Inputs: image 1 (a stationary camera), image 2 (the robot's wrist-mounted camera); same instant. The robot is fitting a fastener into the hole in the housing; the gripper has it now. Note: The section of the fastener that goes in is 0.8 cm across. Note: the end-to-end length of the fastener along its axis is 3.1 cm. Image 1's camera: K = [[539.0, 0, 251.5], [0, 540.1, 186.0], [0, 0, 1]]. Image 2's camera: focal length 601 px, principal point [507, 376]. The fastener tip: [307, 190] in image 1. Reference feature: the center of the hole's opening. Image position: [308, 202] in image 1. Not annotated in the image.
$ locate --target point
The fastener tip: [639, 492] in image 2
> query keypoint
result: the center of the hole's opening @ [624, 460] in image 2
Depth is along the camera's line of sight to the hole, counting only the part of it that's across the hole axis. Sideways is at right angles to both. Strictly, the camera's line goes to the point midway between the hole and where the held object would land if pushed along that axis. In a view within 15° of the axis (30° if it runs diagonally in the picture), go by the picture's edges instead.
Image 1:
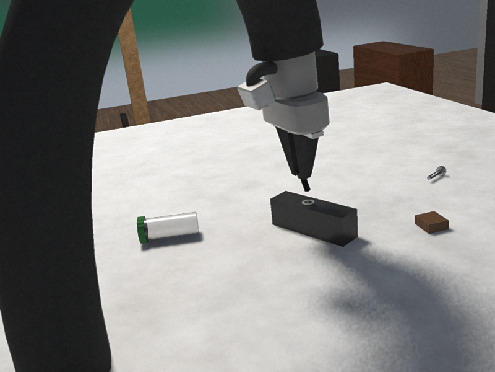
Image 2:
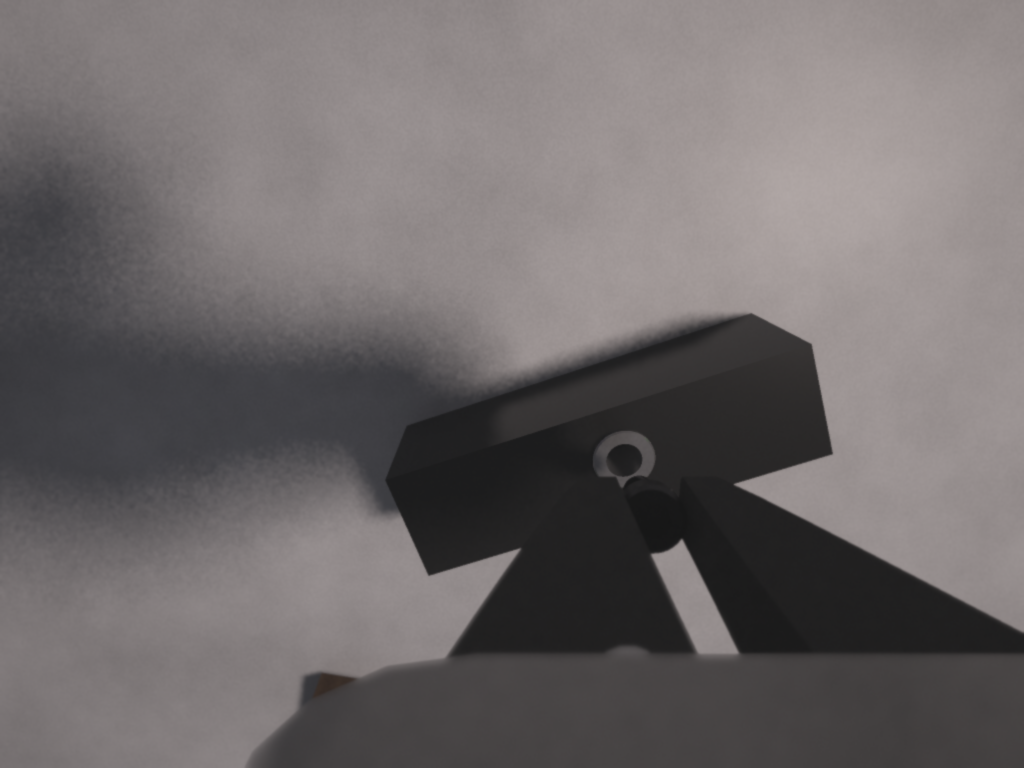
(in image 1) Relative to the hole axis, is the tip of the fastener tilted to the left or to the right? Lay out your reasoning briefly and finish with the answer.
Tip at [307, 190]
10 mm back along its center line: [305, 183]
If it were straight, that would be at [306, 182]
The difference has a component of 1.7 px to the left
At about 0.83 px/mm, that's 1.7 / 0.83 = 2.0 mm
Its rear end leans asin(2.0 / 10) = 12° that way, so its tip points to the right
Answer: right
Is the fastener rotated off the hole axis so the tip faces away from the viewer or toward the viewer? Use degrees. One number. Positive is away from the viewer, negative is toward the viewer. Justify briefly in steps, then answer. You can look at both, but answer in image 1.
If it were straight, the fastener would be seen about 68° from end-on
It's seen about 51° from end-on
Its rear end leans 68 - 51 = 17° toward the viewer, so its tip points away from the viewer
Answer: 17
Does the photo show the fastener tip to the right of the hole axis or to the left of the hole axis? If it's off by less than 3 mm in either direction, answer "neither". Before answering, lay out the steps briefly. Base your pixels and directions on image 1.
Tip at [307, 190], hole at [308, 202]
Gap along the axis ≈ 15.8 mm
Pushed straight in, it lands at [308, 201]
Its miss has a component of 0.1 px to the right
Scale that way ≈ 0.81 px/mm
Offset = 0.1 / 0.81 = 0.1 mm
Answer: neither
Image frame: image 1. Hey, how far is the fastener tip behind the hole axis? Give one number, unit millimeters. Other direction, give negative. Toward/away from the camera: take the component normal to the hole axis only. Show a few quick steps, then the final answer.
Image 1: tip at [307, 190], hole at [308, 202]
Image 2: tip at [639, 492], hole at [624, 460]
Let g be the gap along the axis, d the offset away from image 1's camera, and s the offset to the right in image 1
s ≈ 0.1 mm
In image 1 it looks 14.7 mm out along the axis: 0.92 g + 0.4 d = 14.7
In image 2 it looks 0.3 mm across the axis (right is positive): 0.56 d - 0.83 s = 0.3
Solving: g = 15.7 mm, d = 0.7 mm
Answer: 0.7
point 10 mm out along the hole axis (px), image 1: [307, 194]
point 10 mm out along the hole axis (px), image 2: [632, 478]
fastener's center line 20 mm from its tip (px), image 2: [647, 508]
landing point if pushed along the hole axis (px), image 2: [626, 461]
